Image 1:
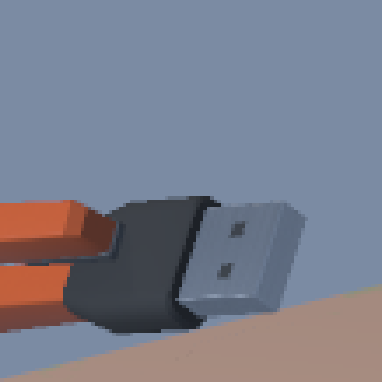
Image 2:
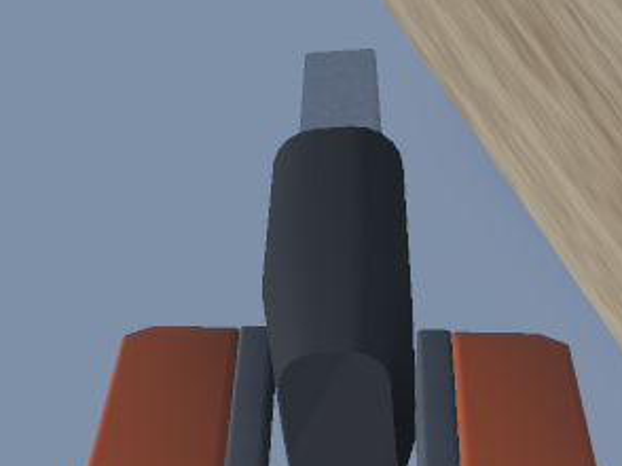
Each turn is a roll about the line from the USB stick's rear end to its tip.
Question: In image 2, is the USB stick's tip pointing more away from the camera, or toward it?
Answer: away
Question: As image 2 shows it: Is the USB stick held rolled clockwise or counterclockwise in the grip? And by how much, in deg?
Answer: 6° counterclockwise
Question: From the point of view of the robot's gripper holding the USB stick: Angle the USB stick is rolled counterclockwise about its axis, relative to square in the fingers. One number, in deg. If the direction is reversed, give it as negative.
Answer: 6
